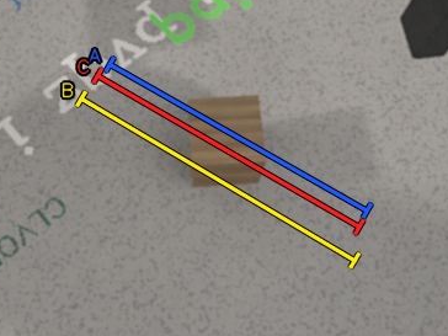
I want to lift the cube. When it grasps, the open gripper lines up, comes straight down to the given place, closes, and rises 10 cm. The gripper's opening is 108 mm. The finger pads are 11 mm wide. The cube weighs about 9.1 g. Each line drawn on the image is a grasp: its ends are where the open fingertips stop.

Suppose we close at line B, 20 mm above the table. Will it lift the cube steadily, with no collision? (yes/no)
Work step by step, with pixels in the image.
Open fingertips: (81, 98) and (354, 260)
Way in: clear.
The fingers overlap it by 5 mm from their tips.
They meet a corner or a slope.
That's too steep for friction to hold.
Answer: no
